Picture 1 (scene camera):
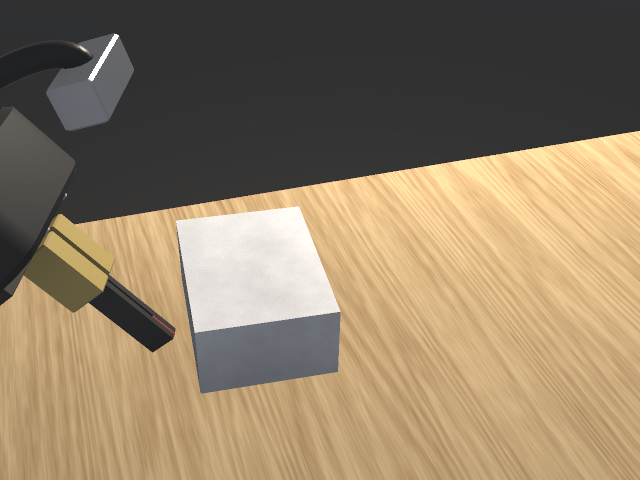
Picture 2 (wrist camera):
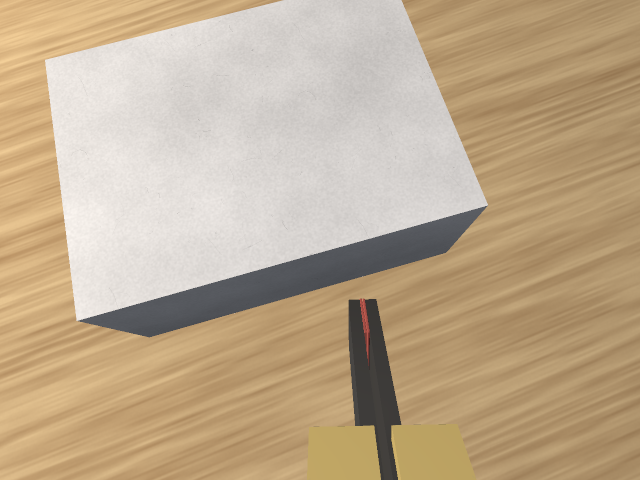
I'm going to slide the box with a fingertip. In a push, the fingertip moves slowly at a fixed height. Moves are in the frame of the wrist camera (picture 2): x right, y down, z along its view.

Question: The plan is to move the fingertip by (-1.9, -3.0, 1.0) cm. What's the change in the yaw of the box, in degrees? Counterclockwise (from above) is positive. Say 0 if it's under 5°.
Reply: 0

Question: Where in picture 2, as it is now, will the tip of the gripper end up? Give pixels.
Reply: (305, 232)

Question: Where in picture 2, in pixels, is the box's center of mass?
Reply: (263, 165)

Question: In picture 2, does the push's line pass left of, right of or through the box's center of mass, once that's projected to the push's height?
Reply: Through it

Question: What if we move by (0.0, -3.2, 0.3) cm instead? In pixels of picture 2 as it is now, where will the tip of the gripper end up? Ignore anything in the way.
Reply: (361, 226)

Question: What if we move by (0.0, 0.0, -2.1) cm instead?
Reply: (368, 335)
